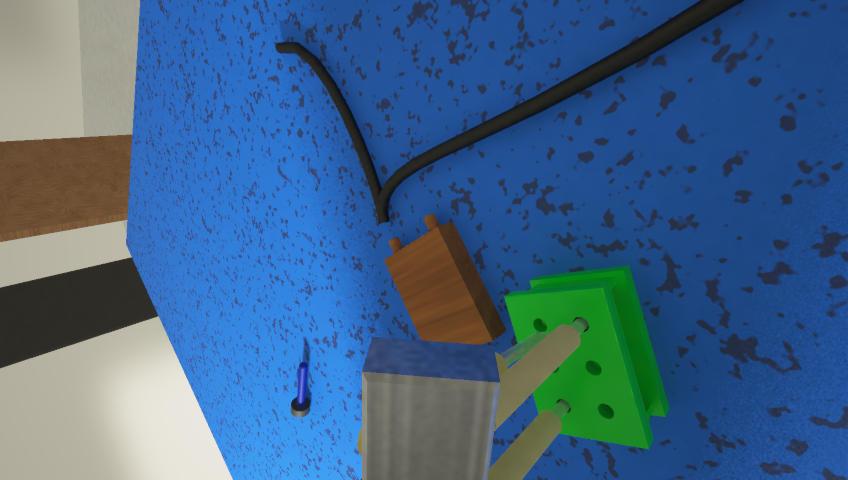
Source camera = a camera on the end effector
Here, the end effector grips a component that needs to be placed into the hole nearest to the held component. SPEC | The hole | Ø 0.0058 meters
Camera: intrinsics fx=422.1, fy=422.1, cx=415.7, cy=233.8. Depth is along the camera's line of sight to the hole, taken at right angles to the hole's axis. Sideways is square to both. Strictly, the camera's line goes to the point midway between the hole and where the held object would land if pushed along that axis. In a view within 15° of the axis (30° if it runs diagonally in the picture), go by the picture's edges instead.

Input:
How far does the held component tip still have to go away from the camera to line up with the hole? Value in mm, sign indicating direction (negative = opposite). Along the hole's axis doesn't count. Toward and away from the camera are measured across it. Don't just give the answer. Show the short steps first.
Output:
Tip at (547, 332), hole at (540, 325)
Gap along the axis ≈ 1.8 mm
Pushed straight in, it lands at (550, 330)
Its miss has a component of 4.5 px nearer to the camera
Scale that way ≈ 2.1 px/mm
Offset = 4.5 / 2.1 = 2.1 mm
=> 2.1

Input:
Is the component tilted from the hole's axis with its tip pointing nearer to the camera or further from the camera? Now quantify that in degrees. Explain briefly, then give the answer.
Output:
If it were straight, the component would be seen about 37° from end-on
It's seen about 37° from end-on
Its rear end leans 37 - 37 = 0°
=> 0 degrees

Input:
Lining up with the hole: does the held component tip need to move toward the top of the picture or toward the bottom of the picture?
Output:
up

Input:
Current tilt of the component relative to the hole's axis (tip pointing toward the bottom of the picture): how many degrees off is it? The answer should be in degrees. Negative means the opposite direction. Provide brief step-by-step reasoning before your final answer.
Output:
Tip at (547, 332)
20 mm back along its center line: (518, 351)
If it were straight, that would be at (521, 354)
The difference has a component of 4.7 px toward the top of the picture
At about 3.1 px/mm, that's 4.7 / 3.1 = 1.5 mm
Its rear end leans asin(1.5 / 20) = 4° that way, so its tip points toward the bottom of the picture
=> 4

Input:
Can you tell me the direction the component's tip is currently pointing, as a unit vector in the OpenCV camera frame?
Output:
[0.72, -0.17, 0.67]
